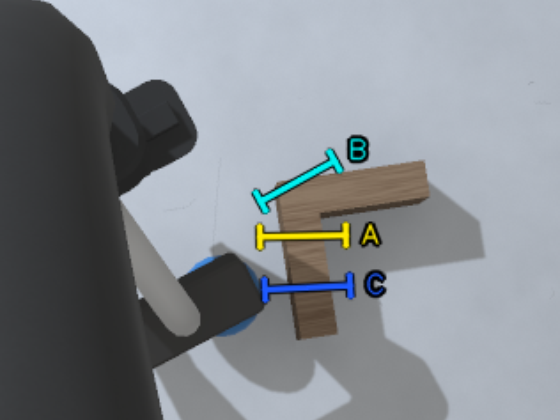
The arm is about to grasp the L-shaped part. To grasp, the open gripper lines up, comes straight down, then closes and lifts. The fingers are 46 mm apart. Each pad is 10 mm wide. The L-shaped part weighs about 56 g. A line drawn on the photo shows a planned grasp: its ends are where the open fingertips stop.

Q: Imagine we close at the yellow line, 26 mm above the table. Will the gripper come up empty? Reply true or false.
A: false
